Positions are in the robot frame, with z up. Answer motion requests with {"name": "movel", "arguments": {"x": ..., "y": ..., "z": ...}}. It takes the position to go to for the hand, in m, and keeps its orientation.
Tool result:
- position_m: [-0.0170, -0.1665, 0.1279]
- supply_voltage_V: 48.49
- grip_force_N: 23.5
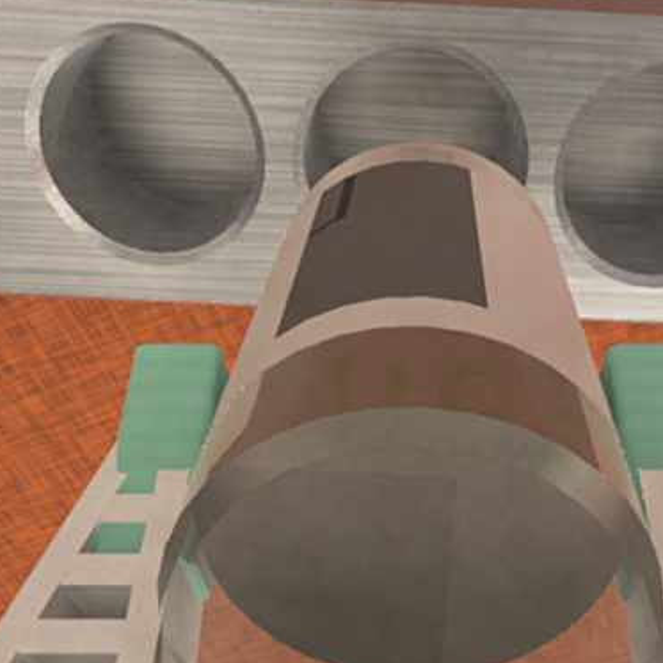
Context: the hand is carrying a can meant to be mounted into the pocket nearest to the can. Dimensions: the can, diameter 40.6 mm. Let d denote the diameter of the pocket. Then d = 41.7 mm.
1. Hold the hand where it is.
{"name": "movel", "arguments": {"x": -0.0170, "y": -0.1665, "z": 0.1279}}
